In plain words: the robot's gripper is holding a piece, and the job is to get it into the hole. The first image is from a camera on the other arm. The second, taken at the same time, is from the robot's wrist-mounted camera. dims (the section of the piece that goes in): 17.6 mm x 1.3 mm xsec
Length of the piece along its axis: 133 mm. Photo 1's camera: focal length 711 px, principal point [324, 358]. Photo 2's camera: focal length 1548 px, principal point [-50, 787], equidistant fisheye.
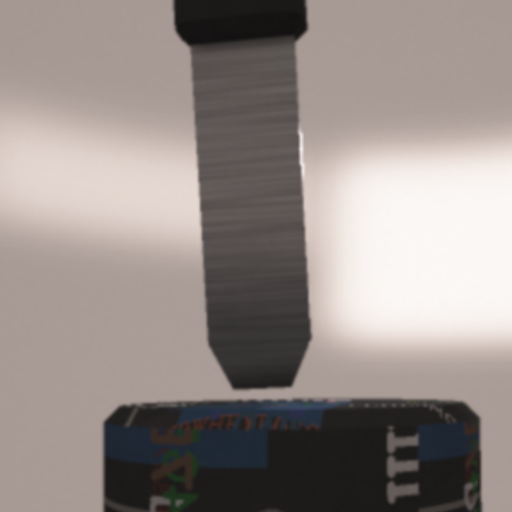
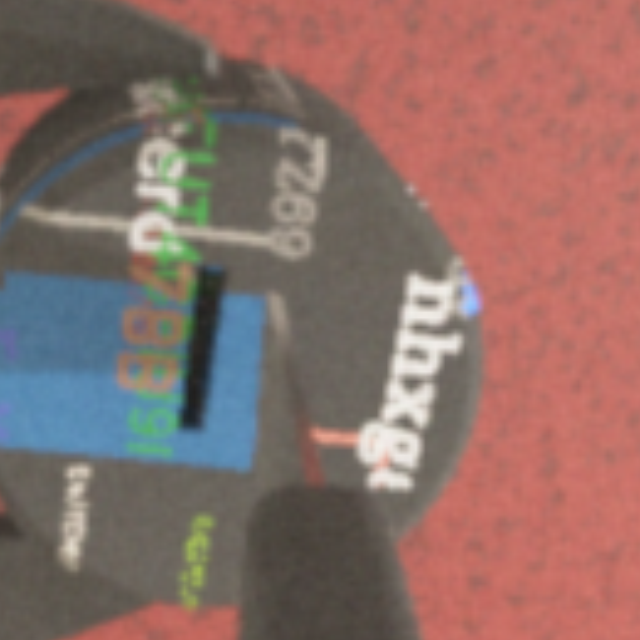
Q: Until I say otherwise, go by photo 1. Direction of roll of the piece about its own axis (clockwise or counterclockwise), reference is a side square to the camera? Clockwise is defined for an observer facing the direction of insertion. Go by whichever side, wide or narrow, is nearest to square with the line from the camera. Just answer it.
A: Clockwise

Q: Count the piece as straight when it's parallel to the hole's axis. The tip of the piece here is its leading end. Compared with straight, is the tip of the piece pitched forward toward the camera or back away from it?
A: The tip is pitched back away from the camera.

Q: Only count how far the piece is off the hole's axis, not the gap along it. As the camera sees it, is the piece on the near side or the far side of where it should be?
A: the far side

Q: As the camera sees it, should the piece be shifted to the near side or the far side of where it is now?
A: the near side

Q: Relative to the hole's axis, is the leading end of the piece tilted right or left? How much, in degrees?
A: 2.9° right

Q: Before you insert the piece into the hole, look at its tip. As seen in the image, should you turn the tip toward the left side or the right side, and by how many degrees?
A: The left side, 2.9 degrees

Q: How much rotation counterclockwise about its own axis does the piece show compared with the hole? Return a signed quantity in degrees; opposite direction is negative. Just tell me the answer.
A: 4.5
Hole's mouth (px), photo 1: [263, 403]
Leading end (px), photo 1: [262, 388]
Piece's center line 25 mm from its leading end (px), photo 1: [254, 240]
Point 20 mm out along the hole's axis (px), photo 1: [262, 278]
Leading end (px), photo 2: [263, 350]
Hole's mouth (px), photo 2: [201, 351]
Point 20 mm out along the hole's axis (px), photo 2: [218, 427]
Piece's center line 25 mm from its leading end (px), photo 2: [279, 438]
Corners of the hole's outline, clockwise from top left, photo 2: [198, 266], [227, 270], [203, 432], [175, 430]
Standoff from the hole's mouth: 2.3 mm
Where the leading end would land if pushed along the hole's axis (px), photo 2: [260, 342]
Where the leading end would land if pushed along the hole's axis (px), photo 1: [262, 402]

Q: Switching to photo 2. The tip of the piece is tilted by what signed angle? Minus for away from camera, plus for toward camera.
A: -3.3°

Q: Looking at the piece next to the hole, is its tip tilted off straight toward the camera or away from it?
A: Its tip is tilted off away from the camera.
